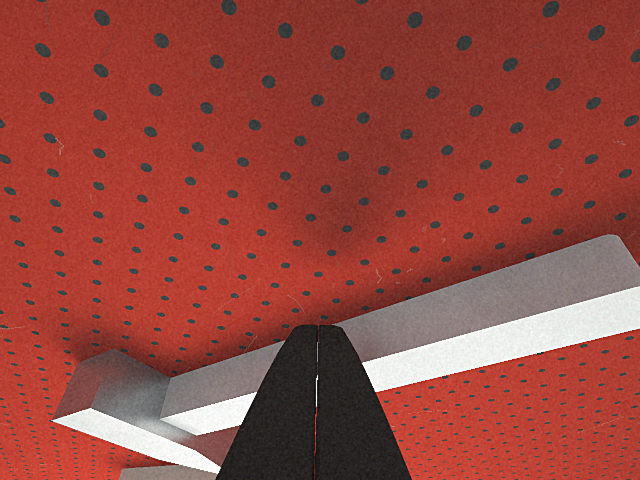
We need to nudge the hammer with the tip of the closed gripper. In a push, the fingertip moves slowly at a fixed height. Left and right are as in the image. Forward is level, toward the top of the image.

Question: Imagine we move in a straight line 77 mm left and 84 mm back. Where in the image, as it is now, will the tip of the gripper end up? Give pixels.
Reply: [154, 422]

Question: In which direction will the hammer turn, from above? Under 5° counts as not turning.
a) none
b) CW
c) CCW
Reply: a

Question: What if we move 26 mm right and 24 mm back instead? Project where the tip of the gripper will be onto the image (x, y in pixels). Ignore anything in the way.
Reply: [391, 364]
